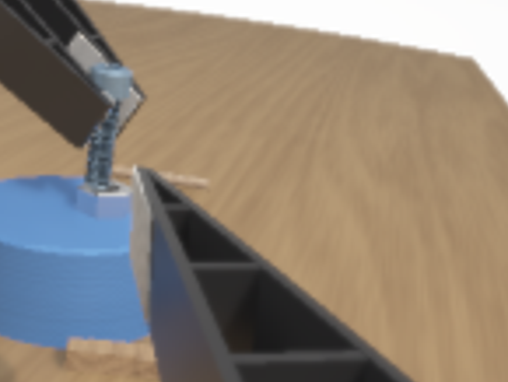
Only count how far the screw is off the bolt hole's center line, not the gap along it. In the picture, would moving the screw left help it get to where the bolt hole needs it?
No

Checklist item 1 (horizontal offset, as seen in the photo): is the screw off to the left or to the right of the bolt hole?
Left

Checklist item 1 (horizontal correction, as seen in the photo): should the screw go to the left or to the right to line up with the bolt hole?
Right
